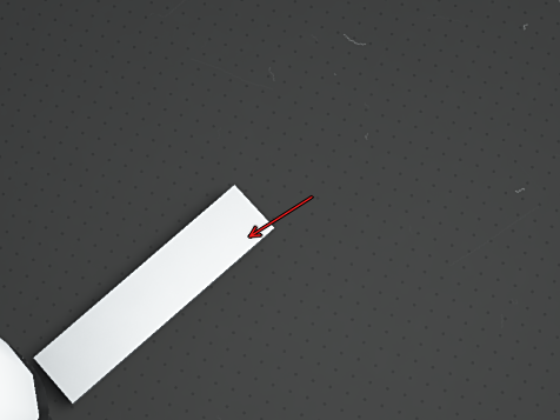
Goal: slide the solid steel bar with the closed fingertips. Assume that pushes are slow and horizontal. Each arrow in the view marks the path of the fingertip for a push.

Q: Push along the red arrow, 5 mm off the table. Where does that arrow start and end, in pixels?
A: From (311, 197) to (250, 236)

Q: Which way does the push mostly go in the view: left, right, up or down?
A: left

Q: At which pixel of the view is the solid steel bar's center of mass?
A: (154, 294)

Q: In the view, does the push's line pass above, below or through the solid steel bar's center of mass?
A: Through it

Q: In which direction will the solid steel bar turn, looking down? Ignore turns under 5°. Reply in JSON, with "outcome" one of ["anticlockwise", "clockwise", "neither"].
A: {"outcome": "neither"}
